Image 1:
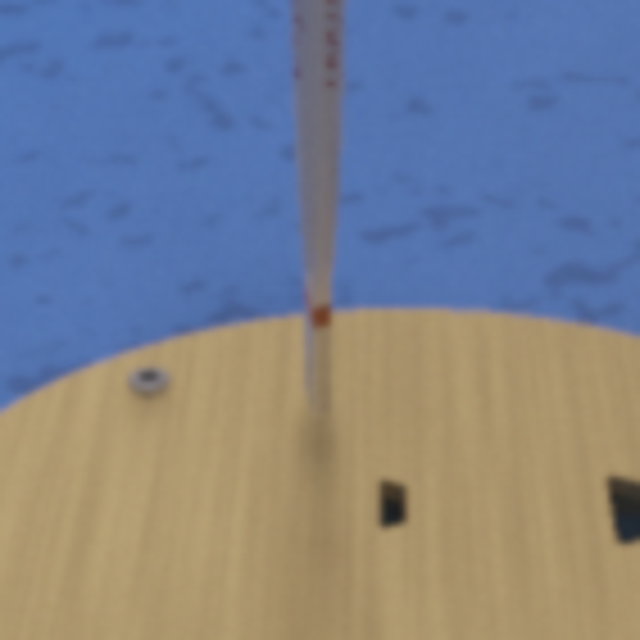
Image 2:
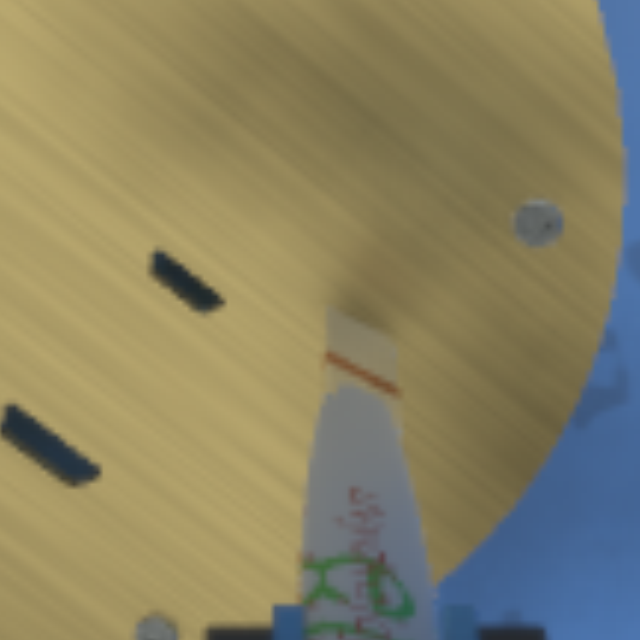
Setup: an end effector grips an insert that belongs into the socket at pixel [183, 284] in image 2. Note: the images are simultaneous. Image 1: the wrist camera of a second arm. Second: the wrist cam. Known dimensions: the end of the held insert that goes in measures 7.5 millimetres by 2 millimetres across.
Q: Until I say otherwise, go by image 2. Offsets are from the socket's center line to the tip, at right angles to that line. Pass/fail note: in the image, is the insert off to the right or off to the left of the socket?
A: Off to the right
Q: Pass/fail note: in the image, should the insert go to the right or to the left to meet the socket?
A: To the left
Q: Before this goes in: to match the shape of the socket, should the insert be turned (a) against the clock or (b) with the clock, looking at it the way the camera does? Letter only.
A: b
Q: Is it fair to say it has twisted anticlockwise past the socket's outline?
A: Yes
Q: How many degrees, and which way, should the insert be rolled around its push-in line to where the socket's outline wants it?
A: 9° clockwise.
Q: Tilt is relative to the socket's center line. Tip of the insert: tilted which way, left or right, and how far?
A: 6° to the left
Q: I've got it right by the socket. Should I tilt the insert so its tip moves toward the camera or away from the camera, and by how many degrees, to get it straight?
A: Tip away from the camera, 3°
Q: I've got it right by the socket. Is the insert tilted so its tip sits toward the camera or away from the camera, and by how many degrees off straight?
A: Tip toward the camera, 3°
